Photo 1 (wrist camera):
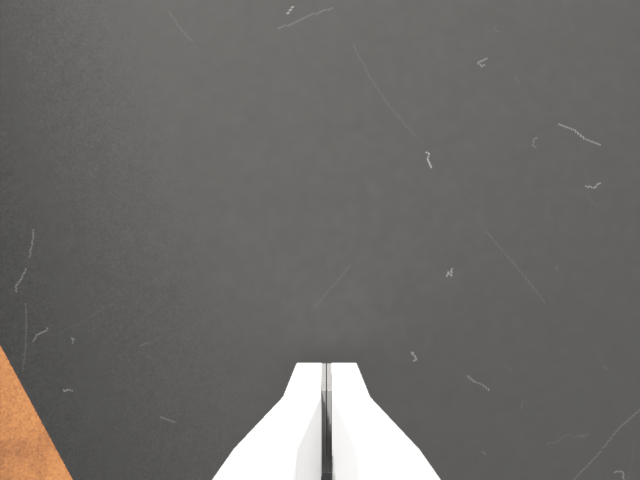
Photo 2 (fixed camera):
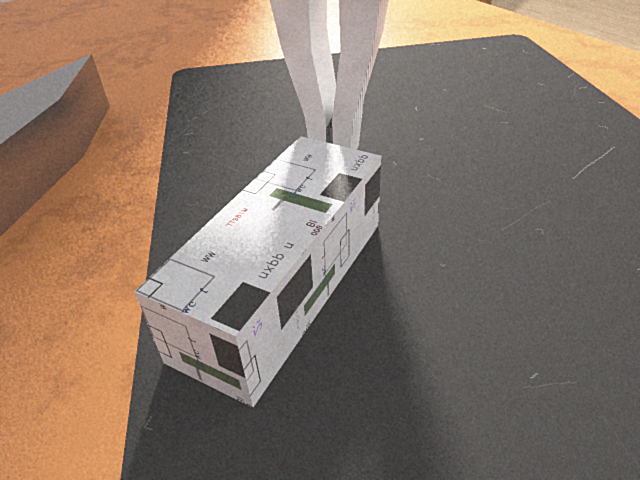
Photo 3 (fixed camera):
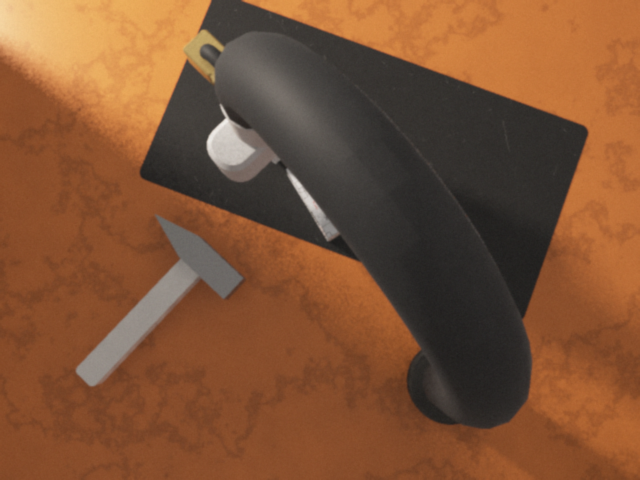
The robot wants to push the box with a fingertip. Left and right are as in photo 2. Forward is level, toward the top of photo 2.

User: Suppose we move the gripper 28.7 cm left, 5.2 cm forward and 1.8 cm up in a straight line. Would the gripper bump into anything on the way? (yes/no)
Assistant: yes
